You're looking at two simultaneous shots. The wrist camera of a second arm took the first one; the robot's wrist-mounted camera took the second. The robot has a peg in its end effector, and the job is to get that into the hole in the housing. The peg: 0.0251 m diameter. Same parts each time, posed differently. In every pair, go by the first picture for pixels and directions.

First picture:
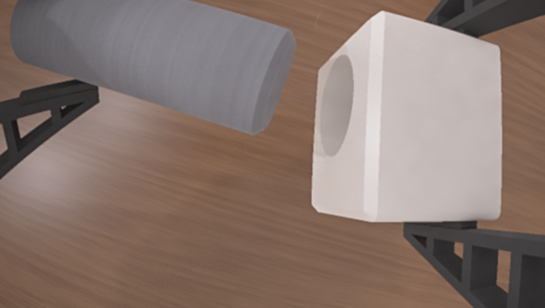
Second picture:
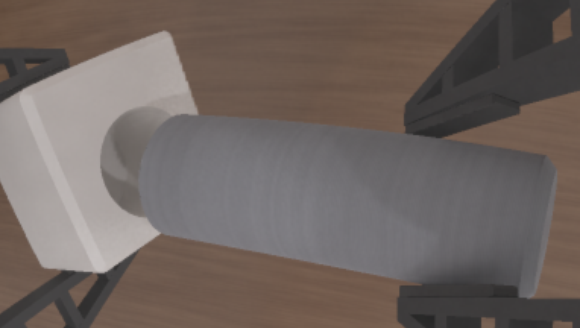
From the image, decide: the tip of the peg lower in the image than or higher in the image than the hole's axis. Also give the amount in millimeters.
3 mm higher

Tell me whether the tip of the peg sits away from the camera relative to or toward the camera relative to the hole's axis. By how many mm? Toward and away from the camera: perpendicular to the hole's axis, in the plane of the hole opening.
5 mm toward

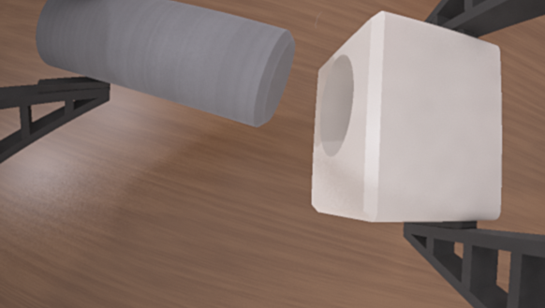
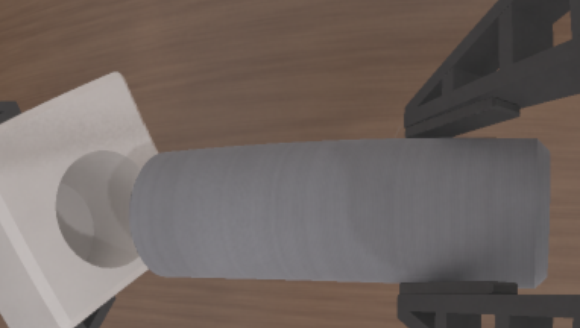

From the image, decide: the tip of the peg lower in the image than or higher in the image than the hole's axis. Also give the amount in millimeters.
4 mm higher

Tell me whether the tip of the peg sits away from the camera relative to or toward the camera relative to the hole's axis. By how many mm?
3 mm away

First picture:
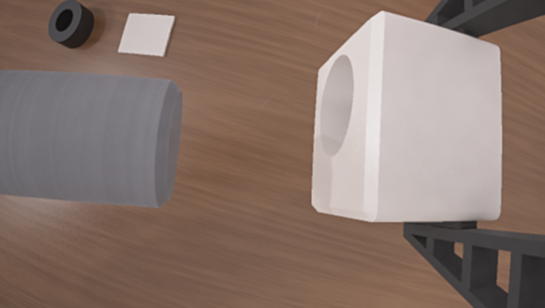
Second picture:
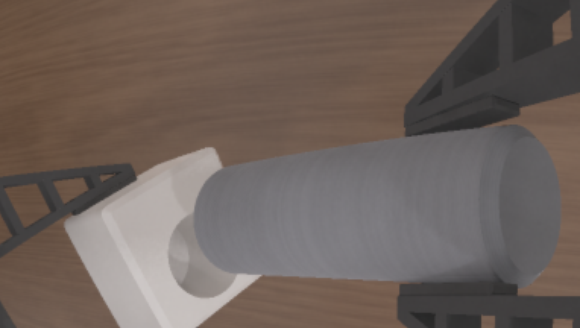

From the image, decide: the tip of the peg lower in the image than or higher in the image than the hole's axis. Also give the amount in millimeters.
11 mm lower

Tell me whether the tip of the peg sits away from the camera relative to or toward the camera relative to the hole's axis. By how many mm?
12 mm toward

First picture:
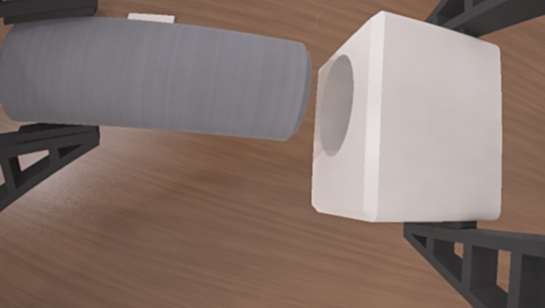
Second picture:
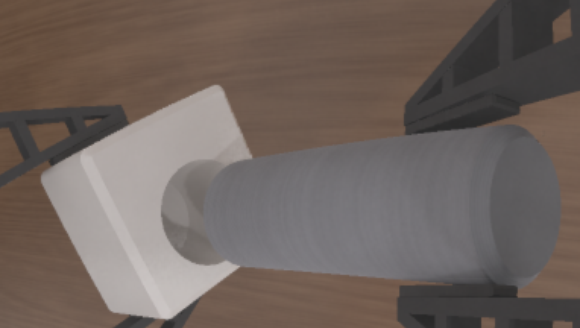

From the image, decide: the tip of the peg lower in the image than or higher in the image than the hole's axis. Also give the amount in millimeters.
2 mm higher

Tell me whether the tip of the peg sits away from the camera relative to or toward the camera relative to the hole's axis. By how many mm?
5 mm away
